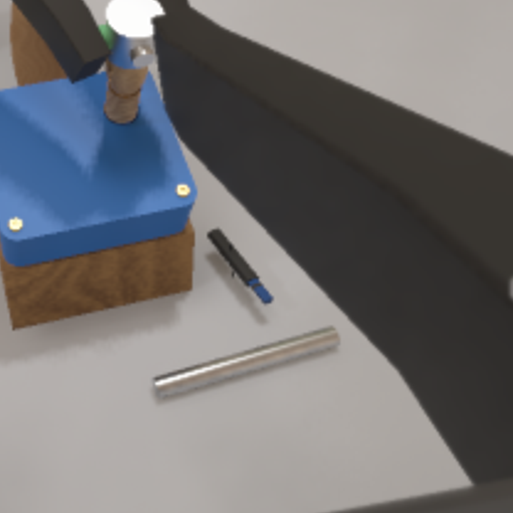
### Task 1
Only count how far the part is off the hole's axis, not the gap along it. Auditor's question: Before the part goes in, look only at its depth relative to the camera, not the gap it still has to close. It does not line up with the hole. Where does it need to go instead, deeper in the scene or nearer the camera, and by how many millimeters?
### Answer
Deeper in the scene, 2 mm

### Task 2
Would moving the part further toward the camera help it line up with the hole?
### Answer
No

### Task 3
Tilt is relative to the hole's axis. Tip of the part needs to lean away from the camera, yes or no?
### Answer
No

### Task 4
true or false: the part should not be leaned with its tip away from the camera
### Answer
true
